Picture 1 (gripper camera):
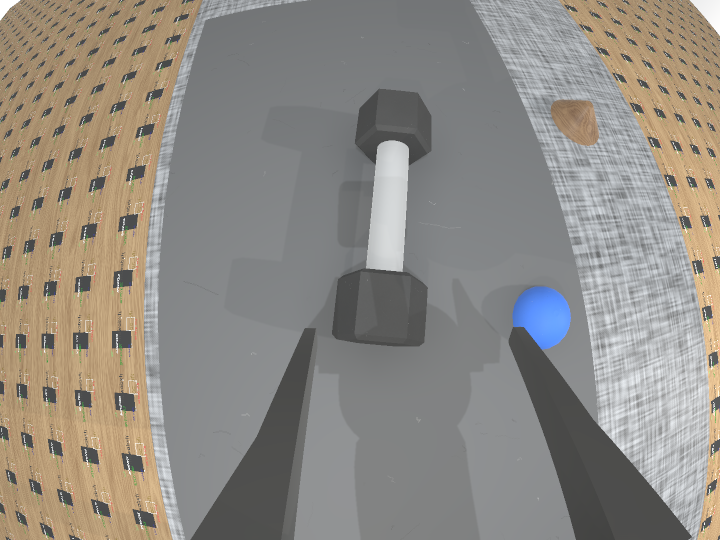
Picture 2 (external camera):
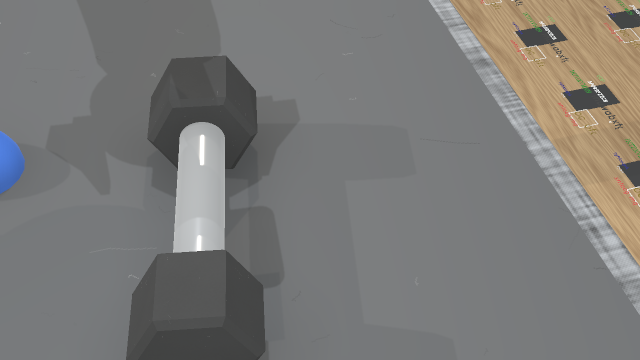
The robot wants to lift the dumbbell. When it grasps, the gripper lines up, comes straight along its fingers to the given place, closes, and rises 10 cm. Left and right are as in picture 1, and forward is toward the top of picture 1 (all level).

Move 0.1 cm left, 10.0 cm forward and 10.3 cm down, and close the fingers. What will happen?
It's held firmly, and lifts cleanly.
